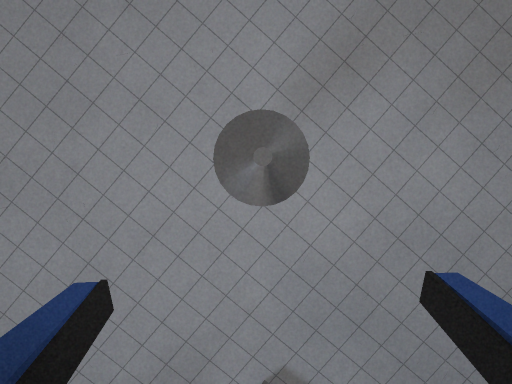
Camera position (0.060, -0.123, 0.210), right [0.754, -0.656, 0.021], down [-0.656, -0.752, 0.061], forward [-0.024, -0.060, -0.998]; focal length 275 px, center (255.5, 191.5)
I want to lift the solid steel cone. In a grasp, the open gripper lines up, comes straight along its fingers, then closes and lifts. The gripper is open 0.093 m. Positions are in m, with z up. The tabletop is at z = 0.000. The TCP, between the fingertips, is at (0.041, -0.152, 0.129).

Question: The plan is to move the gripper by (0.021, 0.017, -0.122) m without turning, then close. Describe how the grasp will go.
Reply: It slips out as the fingers close.

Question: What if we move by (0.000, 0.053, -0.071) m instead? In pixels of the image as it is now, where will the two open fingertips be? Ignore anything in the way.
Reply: (110, 166) and (281, 163)

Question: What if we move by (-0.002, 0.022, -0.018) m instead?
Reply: (91, 231) and (349, 225)

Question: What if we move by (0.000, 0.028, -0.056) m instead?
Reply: (129, 203) and (317, 199)

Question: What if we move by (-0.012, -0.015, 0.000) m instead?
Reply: (115, 355) and (421, 345)

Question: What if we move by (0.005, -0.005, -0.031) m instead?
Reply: (166, 261) and (391, 255)

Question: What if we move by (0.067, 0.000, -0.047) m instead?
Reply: (271, 155) and (469, 152)
